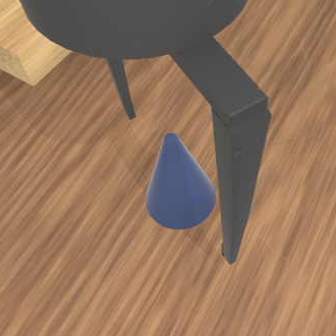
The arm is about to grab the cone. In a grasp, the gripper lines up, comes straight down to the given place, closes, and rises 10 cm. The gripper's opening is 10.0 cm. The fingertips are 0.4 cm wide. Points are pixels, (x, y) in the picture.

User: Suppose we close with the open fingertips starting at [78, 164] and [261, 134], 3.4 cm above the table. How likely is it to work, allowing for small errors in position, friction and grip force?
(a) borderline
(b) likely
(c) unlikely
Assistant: c
